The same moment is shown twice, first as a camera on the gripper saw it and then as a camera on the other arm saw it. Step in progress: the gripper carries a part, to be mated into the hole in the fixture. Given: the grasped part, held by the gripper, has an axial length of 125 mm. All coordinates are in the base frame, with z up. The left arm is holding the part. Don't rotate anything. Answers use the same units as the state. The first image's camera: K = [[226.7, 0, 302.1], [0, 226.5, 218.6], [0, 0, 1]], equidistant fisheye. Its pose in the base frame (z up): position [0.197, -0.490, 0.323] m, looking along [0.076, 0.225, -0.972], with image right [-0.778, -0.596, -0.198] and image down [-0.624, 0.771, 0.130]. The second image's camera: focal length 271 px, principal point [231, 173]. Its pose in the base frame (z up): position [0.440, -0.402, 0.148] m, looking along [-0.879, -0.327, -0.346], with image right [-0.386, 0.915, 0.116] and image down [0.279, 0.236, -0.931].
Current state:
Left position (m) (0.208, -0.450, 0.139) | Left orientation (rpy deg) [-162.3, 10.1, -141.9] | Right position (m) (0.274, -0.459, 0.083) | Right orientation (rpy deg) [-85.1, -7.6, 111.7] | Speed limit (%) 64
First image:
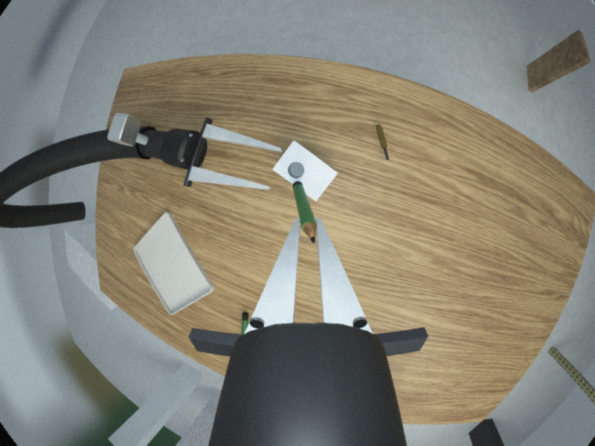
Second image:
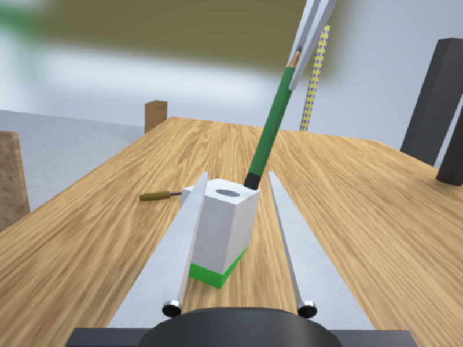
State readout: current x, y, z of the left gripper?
(0.208, -0.450, 0.139)
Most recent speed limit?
64%
